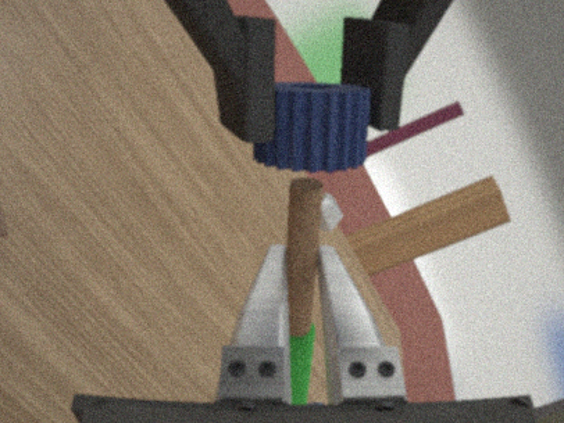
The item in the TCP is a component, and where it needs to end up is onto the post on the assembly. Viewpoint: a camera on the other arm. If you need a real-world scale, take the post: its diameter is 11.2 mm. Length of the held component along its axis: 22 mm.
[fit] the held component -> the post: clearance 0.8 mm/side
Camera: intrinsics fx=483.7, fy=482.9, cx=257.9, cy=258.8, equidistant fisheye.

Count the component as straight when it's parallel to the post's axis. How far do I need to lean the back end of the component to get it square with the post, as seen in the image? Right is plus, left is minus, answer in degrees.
2°
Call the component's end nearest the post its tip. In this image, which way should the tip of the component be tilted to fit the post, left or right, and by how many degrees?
Left, 2 degrees
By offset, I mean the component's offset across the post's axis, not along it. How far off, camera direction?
7.7 mm too close to the camera.
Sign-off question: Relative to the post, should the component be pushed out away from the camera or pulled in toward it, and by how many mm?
Out away from the camera, 7.7 mm
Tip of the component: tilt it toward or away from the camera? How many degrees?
Away, 6°
